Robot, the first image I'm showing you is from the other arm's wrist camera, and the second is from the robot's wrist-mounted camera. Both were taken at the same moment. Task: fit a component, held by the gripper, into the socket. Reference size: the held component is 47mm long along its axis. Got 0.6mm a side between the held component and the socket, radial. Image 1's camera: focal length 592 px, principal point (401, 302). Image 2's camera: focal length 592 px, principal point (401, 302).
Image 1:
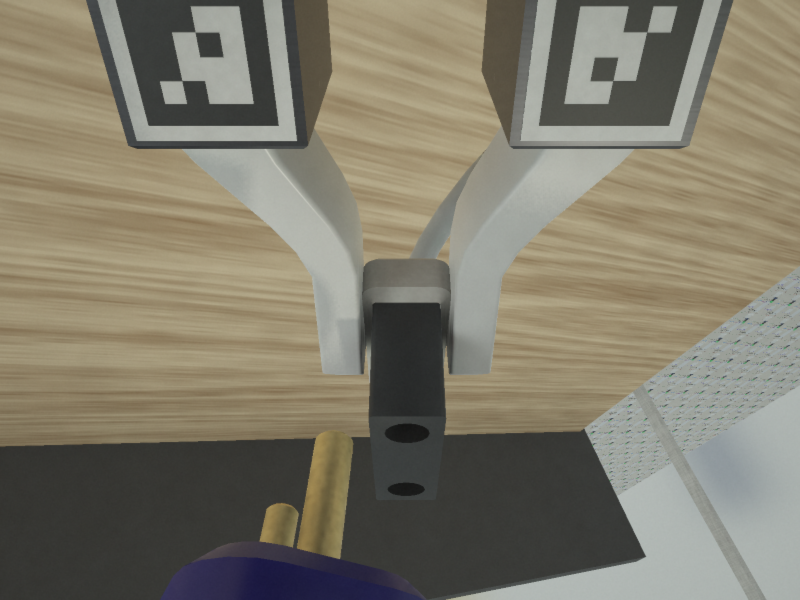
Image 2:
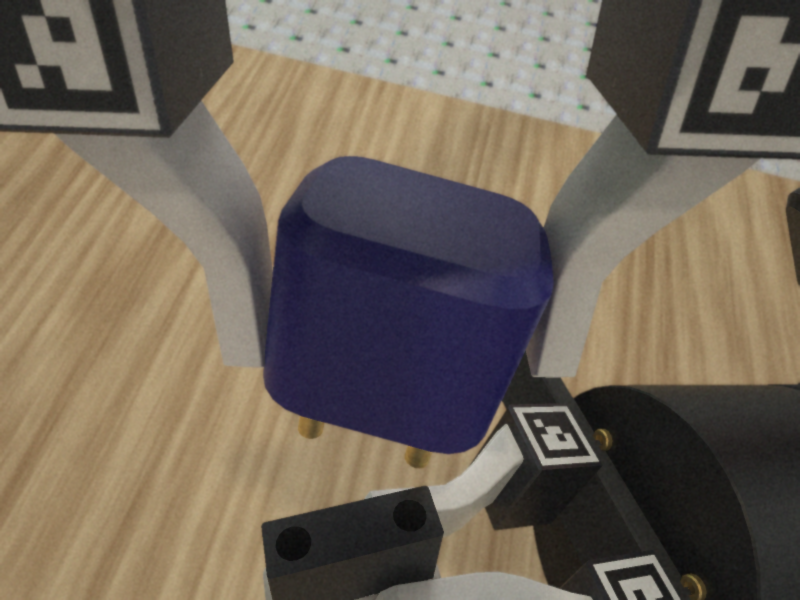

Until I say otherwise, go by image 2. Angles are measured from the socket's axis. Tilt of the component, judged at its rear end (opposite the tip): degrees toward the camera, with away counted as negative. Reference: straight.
-4°

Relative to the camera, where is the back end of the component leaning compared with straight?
Away from the camera

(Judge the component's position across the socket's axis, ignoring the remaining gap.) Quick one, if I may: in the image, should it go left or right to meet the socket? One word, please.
left

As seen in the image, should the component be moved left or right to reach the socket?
Left

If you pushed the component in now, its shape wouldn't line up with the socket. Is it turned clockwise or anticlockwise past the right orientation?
It's turned clockwise past it.

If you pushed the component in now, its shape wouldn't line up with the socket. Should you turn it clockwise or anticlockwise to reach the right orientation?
Turn it anticlockwise.

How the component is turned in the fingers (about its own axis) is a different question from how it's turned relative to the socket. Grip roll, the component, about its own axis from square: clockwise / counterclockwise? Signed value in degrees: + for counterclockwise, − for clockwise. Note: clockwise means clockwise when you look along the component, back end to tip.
-9

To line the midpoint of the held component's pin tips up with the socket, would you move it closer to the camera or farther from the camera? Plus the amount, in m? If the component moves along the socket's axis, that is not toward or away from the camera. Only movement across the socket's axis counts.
0.0133 m closer

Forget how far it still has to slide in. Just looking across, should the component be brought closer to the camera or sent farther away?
closer
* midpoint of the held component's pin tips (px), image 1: (306, 476)
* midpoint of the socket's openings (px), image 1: (406, 464)
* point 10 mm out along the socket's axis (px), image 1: (407, 540)
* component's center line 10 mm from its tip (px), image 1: (293, 555)
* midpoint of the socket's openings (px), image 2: (353, 528)
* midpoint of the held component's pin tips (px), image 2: (363, 445)
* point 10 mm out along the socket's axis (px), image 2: (353, 497)
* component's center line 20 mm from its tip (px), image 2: (385, 363)
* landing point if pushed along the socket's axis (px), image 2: (362, 456)
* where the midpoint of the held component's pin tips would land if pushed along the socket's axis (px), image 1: (309, 450)

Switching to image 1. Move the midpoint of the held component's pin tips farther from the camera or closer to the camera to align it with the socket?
farther

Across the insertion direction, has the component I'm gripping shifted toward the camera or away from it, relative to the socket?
It has shifted toward the camera.

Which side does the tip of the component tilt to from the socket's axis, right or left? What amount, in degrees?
3° right
